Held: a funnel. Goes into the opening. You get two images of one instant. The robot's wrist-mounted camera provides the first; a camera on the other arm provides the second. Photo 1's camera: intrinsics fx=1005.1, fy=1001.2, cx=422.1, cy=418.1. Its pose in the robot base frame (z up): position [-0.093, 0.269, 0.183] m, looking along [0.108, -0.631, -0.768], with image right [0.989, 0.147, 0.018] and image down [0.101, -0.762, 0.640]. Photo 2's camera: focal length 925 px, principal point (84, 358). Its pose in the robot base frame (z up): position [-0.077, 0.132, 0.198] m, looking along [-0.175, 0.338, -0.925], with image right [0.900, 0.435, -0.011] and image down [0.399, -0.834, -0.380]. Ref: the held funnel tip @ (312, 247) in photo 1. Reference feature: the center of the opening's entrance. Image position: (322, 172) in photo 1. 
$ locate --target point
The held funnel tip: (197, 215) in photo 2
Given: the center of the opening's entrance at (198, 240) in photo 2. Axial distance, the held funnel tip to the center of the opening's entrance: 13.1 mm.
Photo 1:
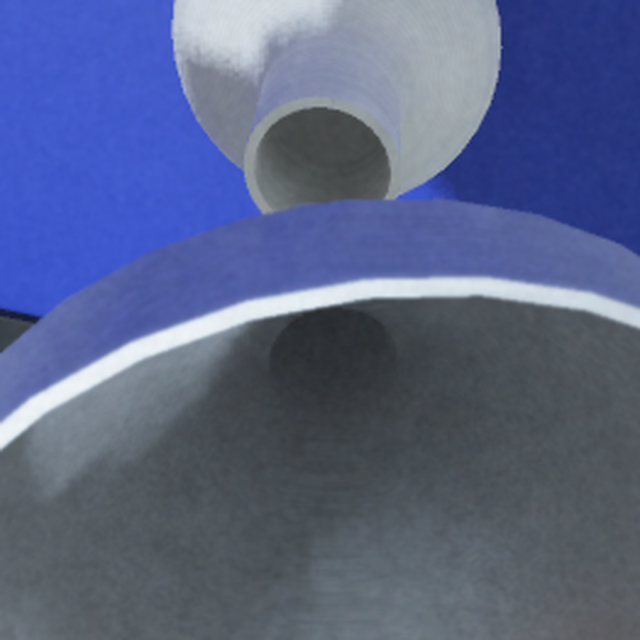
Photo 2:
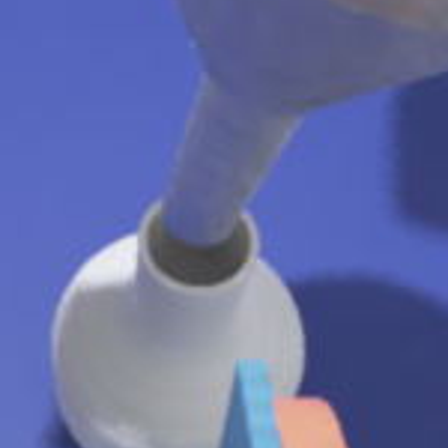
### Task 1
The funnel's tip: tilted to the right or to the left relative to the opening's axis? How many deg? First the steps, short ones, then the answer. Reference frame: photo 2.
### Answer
Tip at (197, 215)
30 mm back along its center line: (262, 74)
If it were straight, that would be at (222, 87)
The difference has a component of 37.0 px to the right
At about 8.15 px/mm, that's 37.0 / 8.15 = 4.5 mm
Its rear end leans asin(4.5 / 30) = 9° that way, so its tip points to the left
Answer: Left, 9 degrees
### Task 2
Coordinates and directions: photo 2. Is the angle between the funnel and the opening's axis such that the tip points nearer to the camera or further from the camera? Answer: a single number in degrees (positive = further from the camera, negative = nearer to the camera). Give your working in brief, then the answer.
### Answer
If it were straight, the funnel would be seen about 32° from end-on
It's seen about 39° from end-on
Its rear end leans 39 - 32 = 7° further from the camera, so its tip points nearer to the camera
Answer: -7
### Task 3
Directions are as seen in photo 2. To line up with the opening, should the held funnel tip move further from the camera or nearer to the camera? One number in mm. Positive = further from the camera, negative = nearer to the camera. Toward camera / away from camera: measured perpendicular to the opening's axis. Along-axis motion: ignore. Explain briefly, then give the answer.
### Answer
Photo 2: tip at (197, 215), opening at (198, 240)
Photo 1: tip at (312, 247), opening at (322, 172)
Let g be the gap along the axis, d the offset away from photo 2's camera, and s the offset to the right in photo 2
s ≈ -0.9 mm
In photo 2 it looks 3.7 mm out along the axis: 0.5 g + 0.86 d + 0.01 s = 3.7
In photo 1 it looks 8.9 mm out along the axis: 0.44 g - 0.87 d - 0.23 s = 8.9
Solving: g = 13.2 mm, d = -3.3 mm
Answer: 3.3
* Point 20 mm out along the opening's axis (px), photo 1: (312, 251)
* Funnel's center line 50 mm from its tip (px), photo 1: (355, 488)
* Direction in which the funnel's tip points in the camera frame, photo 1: [-0.16, -0.53, 0.83]
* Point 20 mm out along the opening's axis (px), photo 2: (212, 172)
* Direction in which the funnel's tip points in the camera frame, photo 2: [-0.16, 0.45, 0.88]
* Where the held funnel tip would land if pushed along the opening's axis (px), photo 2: (189, 256)
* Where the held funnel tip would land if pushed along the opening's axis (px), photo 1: (319, 196)
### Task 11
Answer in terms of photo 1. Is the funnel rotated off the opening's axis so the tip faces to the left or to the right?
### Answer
Left
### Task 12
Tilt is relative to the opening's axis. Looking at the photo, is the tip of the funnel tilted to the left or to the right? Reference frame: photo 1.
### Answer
To the left.
